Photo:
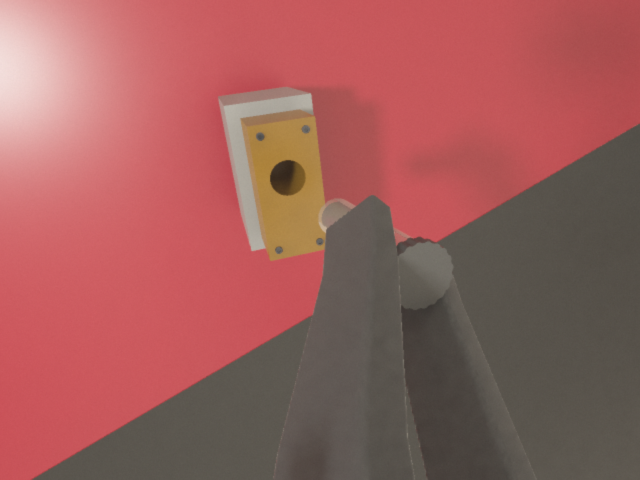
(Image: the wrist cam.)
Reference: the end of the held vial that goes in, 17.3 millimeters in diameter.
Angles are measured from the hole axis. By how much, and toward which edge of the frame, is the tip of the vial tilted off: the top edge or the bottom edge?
5° toward the bottom edge
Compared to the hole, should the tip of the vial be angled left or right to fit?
Right.
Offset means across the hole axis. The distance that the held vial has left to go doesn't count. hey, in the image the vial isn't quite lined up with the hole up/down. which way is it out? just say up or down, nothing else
down
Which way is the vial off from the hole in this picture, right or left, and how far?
Right, 15 mm
